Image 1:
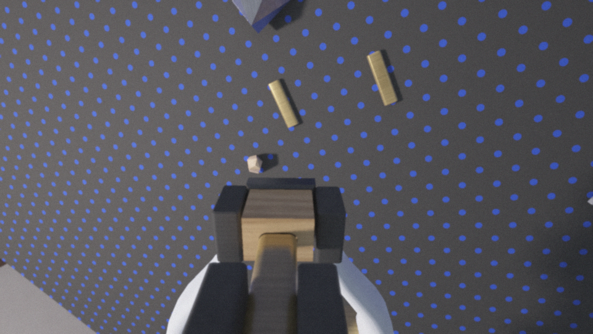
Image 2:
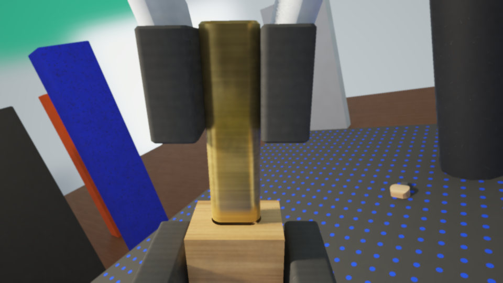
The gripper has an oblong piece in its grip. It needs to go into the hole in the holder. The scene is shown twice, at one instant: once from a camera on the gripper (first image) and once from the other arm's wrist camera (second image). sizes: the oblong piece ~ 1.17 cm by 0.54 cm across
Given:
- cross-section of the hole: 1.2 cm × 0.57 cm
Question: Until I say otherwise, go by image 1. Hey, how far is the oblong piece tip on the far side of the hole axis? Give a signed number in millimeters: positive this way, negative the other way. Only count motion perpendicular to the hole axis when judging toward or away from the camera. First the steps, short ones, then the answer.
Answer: Image 1: tip at (278, 240), hole at (278, 240)
Image 2: tip at (236, 217), hole at (236, 217)
Let g be the gap along the axis, d the offset away from image 1's camera, and s the offset to the right in image 1
s ≈ 0.0 mm
In image 1 it looks 0.1 mm out along the axis: 0.57 g + 0.82 d = 0.1
In image 2 it looks 0.2 mm out along the axis: 0.81 g - 0.58 d - 0.1 s = 0.2
Solving: g = 0.2 mm, d = 0.0 mm
=> 0.0
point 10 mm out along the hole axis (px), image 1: (276, 261)
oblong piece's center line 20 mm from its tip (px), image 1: (273, 287)
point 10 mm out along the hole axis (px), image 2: (235, 181)
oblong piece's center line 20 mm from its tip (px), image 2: (233, 139)
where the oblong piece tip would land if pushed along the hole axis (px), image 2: (236, 217)
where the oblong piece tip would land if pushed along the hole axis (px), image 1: (278, 240)
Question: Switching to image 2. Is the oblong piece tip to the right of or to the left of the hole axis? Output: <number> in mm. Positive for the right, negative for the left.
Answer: 0.0
